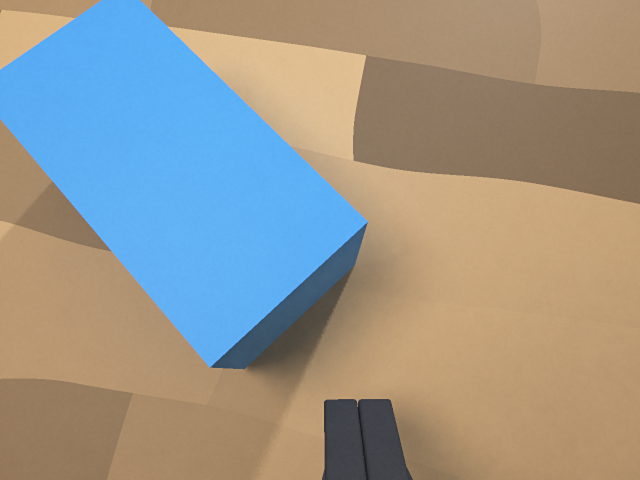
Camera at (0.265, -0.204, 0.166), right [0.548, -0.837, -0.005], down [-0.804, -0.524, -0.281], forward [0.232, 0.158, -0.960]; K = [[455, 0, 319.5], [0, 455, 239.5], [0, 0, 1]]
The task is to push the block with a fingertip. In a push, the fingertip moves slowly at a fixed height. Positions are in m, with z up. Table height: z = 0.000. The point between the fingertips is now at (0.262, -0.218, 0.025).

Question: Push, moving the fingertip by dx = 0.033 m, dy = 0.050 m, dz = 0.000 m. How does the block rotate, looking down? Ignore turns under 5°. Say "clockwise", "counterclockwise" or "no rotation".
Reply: counterclockwise

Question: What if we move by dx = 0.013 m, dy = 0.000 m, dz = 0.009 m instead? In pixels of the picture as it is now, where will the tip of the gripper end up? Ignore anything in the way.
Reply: (384, 371)

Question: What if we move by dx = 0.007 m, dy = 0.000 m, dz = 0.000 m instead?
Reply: (370, 387)

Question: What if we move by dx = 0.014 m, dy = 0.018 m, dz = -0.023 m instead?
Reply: (330, 338)

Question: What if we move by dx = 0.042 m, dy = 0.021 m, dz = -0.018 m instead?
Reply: (364, 266)
